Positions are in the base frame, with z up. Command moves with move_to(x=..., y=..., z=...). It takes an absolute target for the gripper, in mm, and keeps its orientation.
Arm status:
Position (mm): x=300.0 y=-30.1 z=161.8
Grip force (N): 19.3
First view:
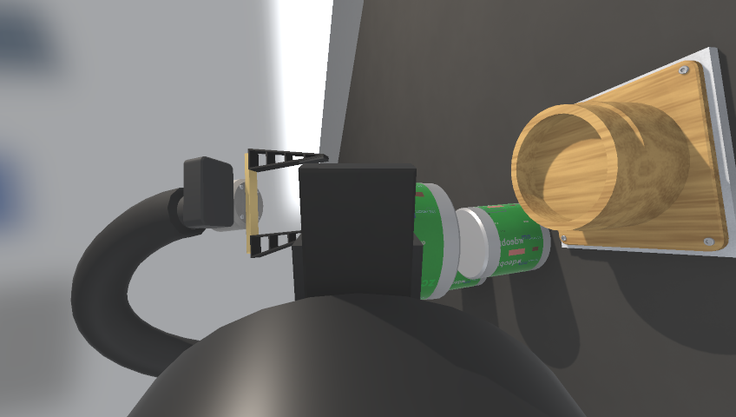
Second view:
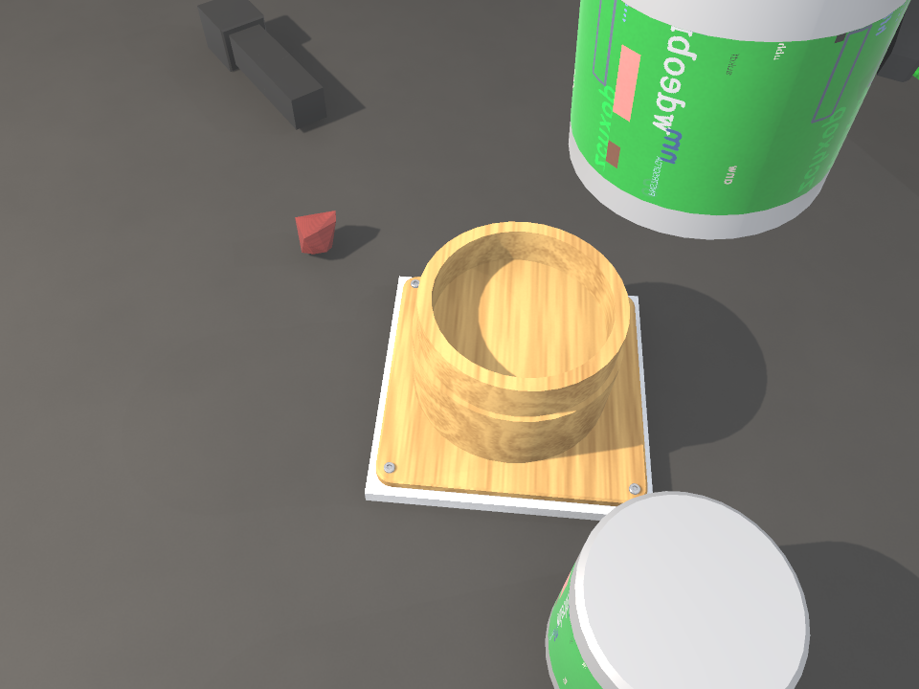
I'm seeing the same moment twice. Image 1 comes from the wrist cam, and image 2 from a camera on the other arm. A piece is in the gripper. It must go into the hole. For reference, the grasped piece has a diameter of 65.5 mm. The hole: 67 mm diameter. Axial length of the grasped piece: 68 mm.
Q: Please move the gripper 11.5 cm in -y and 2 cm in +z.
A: move_to(x=300.0, y=-145.1, z=181.8)
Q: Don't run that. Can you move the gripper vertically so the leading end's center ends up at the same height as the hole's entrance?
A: move_to(x=300.0, y=-30.1, z=78.5)
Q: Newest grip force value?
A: 19.3 N
